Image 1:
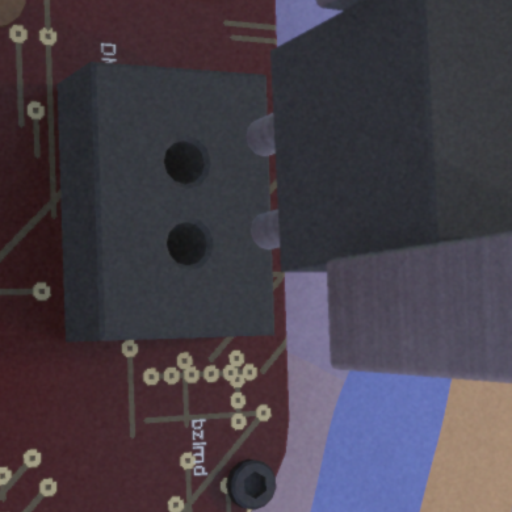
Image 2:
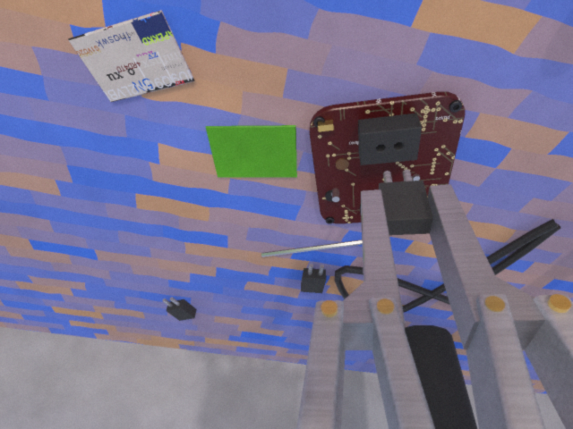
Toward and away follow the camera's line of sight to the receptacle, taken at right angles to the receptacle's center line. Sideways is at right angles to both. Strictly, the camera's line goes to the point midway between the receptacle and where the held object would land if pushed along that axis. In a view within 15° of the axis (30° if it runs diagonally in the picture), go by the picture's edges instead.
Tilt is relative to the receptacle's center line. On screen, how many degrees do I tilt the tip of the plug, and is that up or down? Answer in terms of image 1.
2°, up
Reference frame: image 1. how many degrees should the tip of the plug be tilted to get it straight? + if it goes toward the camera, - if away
-2°
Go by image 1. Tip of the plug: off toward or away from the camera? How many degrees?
Toward, 2°
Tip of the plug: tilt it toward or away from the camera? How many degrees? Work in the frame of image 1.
Away, 2°
